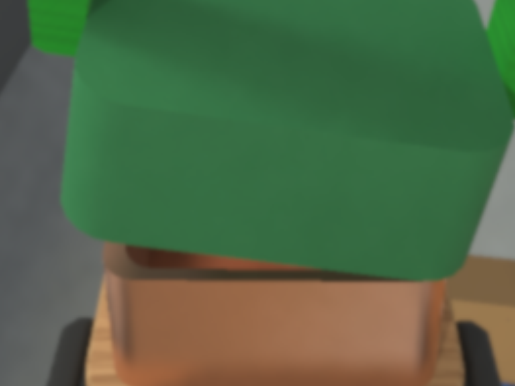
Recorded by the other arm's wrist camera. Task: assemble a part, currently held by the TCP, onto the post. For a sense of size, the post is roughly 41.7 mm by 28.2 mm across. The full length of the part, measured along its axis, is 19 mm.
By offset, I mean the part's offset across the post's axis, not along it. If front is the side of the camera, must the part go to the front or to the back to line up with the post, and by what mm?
To the back, 3.7 mm.

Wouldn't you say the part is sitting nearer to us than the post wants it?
Yes

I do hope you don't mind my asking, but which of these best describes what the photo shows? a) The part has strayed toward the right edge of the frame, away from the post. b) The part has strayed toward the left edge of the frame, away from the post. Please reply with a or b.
b

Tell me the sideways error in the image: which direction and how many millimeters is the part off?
Left, 1.0 mm

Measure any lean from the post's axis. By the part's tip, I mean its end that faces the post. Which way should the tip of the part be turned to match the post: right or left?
Right

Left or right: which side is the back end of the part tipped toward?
Right
